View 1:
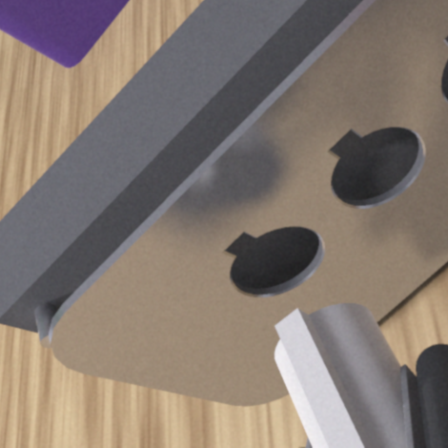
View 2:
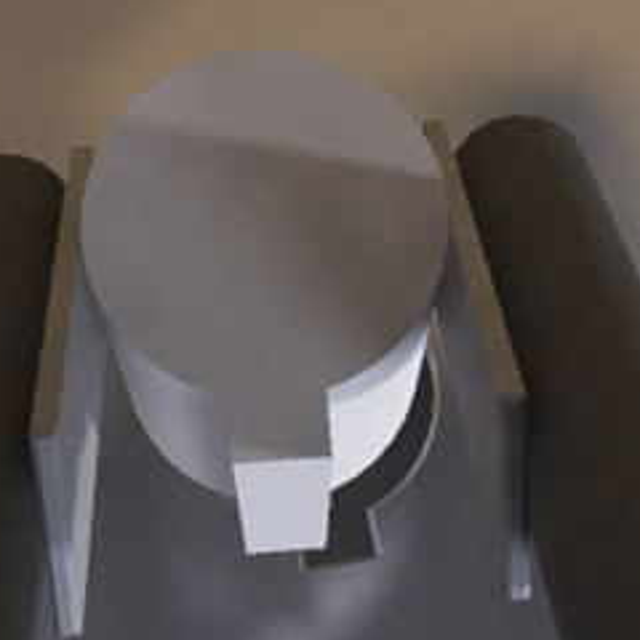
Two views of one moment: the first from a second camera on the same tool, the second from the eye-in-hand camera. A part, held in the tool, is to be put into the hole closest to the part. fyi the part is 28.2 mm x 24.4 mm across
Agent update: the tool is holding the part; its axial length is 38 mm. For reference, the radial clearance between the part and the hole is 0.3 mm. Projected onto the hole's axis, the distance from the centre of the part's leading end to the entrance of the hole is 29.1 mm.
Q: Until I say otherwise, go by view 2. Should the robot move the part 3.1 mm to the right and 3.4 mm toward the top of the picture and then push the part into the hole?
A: No. Twist the part 7 deg anticlockwise, as seen from its rear end. Then make that move, and guide it straight in.
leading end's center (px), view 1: (325, 339)
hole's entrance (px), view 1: (278, 263)
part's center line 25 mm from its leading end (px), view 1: (370, 431)
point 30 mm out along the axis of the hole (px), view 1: (322, 354)
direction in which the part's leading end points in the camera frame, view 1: [-0.42, -0.67, 0.61]
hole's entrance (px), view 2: (307, 393)
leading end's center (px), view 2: (271, 355)
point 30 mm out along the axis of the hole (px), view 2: (308, 313)
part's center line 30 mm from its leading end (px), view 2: (266, 251)
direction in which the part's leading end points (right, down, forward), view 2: [0.00, 0.37, 0.93]
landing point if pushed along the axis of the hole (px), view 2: (275, 427)
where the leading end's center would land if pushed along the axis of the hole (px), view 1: (281, 250)
